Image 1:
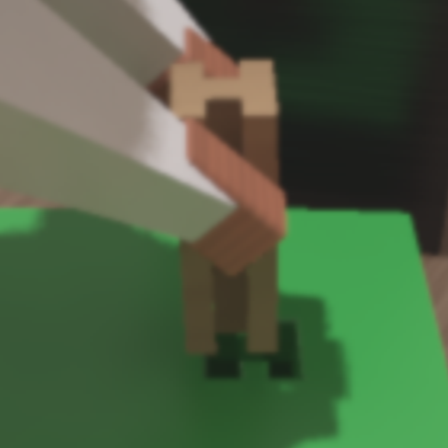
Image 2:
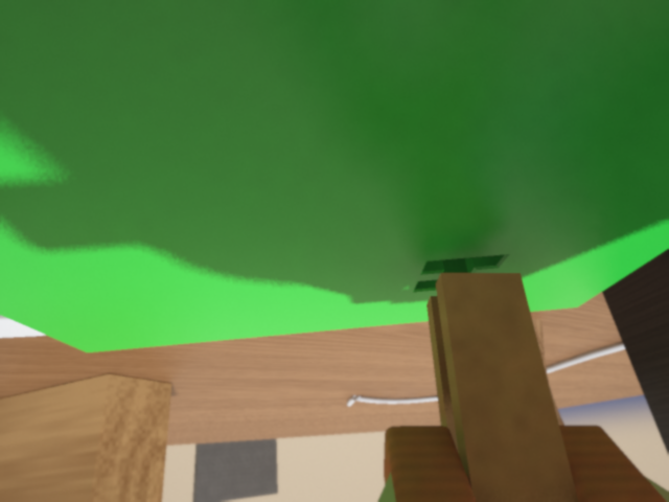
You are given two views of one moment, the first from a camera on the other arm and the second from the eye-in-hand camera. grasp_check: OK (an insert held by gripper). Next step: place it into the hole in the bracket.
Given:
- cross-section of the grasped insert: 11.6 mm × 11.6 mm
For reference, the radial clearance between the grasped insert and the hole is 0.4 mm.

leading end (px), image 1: [230, 321]
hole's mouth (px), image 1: [252, 347]
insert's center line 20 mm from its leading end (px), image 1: [226, 200]
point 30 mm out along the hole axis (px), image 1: [264, 151]
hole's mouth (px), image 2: [457, 274]
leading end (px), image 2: [469, 290]
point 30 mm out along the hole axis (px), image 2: [506, 475]
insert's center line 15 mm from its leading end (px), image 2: [487, 387]
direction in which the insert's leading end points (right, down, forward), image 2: [0.00, -0.86, 0.51]
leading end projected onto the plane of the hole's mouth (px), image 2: [463, 266]
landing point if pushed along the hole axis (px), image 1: [229, 345]

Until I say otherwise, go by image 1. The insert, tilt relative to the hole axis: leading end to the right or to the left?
right

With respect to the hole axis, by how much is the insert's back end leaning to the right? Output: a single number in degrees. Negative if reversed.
-3

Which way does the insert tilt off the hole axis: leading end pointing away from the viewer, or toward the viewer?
away

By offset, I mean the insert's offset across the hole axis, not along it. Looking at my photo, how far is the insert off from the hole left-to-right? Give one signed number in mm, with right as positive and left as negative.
-3 mm

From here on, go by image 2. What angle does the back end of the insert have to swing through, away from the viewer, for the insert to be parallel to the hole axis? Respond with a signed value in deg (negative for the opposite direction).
5

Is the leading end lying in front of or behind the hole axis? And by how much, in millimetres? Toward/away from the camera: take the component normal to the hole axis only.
in front, 3 mm
